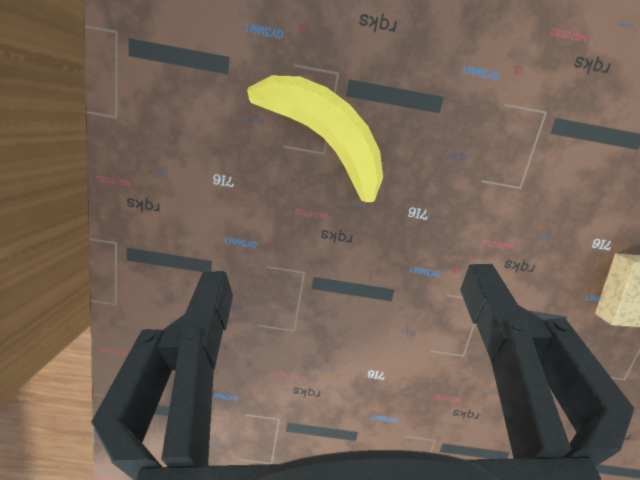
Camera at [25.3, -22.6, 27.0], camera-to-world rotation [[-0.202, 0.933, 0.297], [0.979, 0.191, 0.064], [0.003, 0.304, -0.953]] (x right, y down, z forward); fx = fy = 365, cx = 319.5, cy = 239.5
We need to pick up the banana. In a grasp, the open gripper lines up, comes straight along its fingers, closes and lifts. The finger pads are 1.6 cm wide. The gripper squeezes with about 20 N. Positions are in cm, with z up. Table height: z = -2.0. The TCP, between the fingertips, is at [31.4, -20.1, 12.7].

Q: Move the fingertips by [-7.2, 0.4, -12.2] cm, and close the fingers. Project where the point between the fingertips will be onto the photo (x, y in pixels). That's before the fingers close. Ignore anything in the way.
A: [362, 114]

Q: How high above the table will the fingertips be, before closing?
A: 2.5 cm

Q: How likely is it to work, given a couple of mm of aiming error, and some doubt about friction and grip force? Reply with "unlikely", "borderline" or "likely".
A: unlikely

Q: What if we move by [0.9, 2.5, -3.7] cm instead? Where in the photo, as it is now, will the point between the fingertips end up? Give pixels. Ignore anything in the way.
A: [383, 276]

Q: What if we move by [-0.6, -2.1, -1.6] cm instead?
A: [302, 245]

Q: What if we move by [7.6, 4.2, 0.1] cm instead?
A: [395, 435]

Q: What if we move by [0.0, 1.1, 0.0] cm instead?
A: [372, 285]
